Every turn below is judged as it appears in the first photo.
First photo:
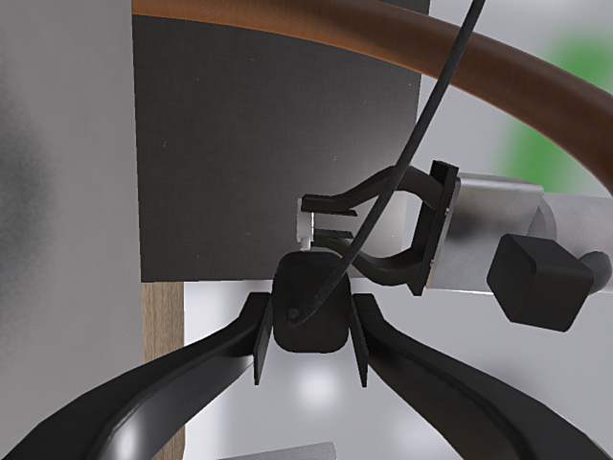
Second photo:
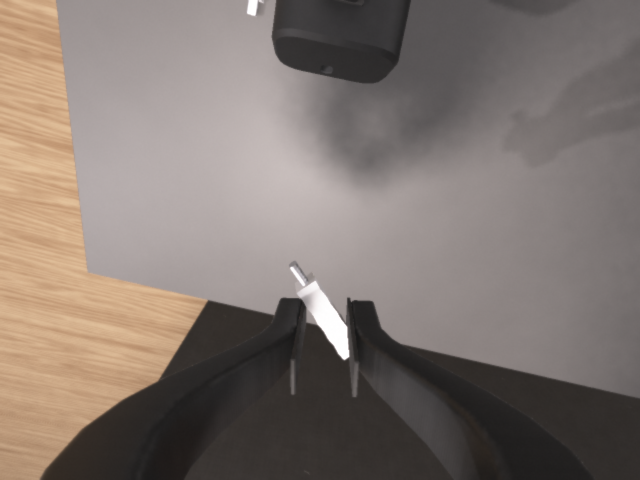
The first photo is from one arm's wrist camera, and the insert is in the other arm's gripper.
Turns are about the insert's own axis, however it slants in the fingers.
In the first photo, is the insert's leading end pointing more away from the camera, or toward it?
toward
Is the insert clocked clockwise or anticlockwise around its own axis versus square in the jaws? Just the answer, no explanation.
anticlockwise
